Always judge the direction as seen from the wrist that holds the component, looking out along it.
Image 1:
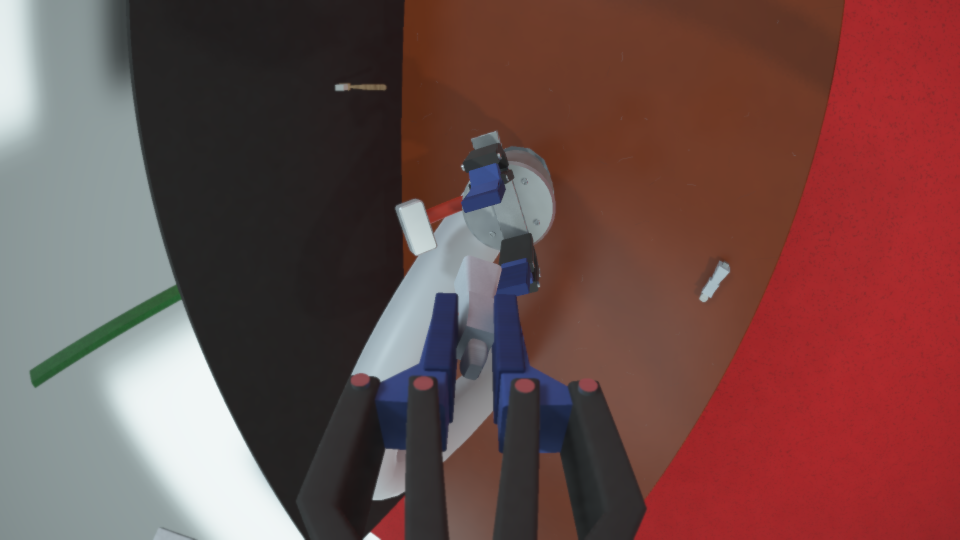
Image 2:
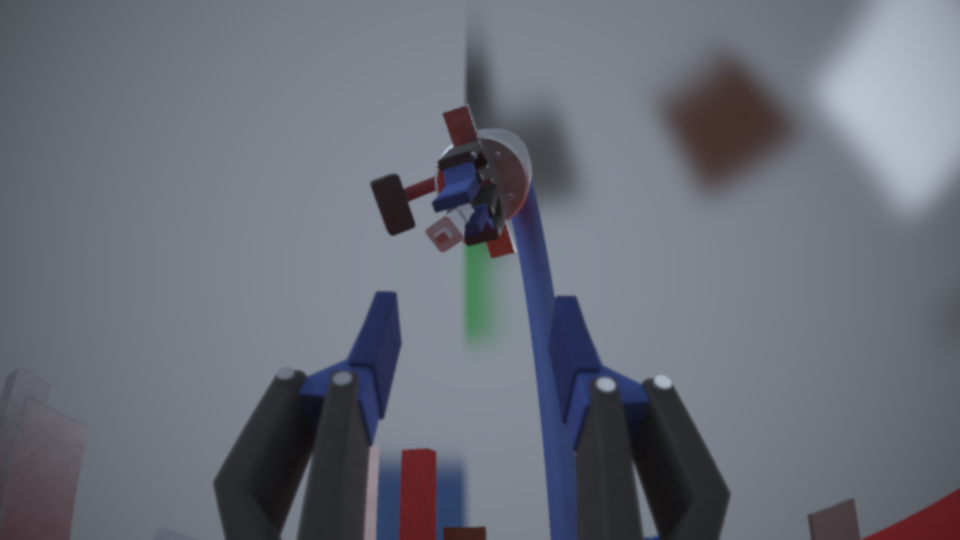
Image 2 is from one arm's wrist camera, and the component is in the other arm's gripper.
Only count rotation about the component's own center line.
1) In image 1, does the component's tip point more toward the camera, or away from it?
Away
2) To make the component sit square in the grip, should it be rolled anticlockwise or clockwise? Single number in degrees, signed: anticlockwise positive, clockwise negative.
18.5
